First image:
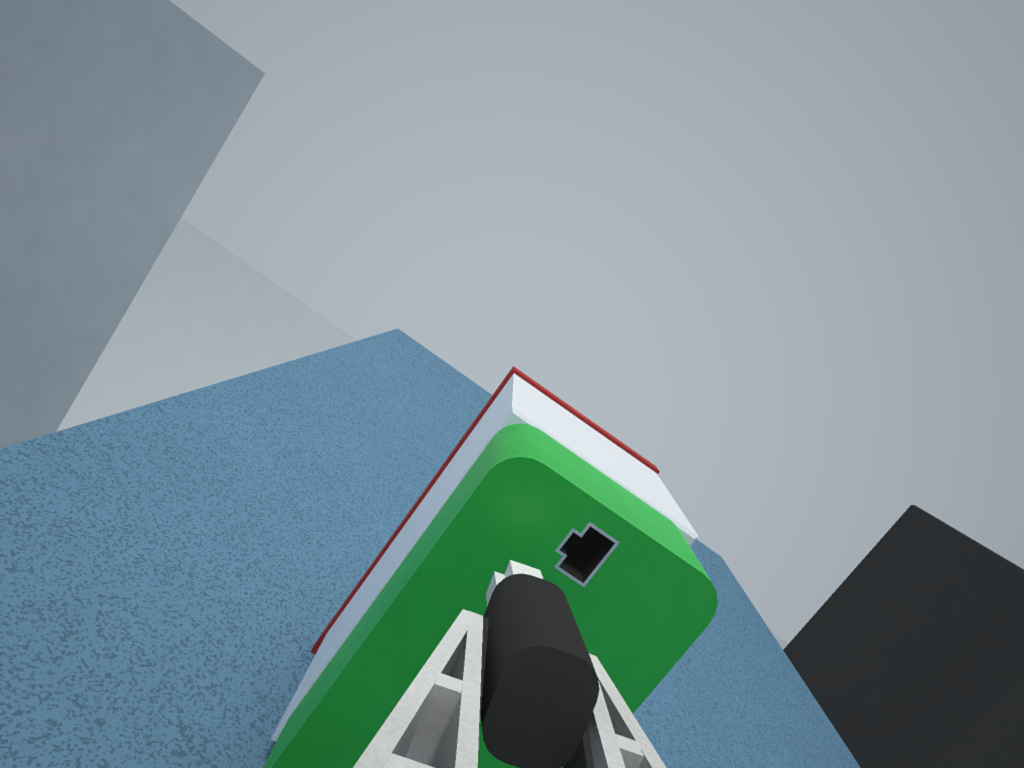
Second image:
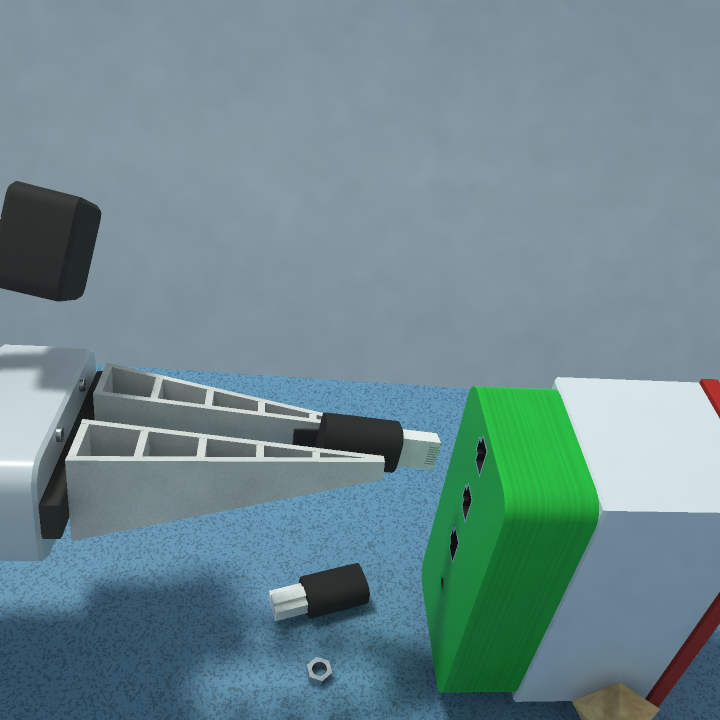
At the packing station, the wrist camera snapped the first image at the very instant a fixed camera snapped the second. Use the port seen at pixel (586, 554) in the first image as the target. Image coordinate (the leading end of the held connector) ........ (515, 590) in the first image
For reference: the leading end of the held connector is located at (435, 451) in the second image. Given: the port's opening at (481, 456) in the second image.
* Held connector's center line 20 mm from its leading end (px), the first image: (524, 634)
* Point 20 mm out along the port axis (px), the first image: (597, 599)
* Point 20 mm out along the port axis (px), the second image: (425, 454)
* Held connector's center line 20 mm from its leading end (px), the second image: (383, 445)
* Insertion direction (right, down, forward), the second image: [0.99, 0.04, 0.13]
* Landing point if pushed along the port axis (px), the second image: (469, 452)
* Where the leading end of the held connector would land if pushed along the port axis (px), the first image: (515, 562)

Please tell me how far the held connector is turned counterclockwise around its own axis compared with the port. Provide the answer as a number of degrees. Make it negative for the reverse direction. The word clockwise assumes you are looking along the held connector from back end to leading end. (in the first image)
14.6

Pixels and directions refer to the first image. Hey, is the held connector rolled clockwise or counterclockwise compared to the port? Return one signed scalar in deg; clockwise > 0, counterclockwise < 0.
-14.6

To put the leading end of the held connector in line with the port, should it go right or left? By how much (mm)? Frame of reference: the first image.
Right, 16.1 mm

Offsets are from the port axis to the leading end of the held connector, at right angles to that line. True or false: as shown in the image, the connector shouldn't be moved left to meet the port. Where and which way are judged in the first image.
True

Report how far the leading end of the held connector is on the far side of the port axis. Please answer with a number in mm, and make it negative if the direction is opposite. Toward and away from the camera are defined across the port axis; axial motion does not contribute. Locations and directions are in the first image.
0.2

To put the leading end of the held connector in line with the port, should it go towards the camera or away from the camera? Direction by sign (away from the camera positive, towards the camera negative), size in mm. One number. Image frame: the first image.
-0.2

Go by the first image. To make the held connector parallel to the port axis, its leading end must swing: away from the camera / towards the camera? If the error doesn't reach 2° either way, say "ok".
Towards

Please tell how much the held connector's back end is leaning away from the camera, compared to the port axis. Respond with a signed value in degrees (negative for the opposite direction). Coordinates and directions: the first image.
-5.4
